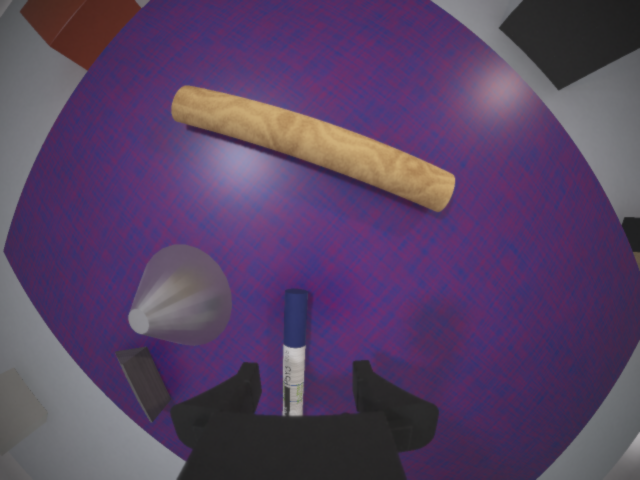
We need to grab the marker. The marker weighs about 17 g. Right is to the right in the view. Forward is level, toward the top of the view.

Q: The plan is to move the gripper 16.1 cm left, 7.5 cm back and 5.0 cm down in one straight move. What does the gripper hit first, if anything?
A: The wedge

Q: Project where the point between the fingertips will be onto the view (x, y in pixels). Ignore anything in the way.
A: [137, 399]

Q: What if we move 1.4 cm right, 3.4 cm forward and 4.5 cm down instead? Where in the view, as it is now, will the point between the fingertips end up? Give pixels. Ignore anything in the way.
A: [328, 300]

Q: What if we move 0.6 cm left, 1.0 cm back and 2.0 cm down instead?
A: [298, 376]

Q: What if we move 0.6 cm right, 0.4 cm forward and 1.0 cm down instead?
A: [317, 364]

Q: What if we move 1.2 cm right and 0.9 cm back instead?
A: [327, 391]
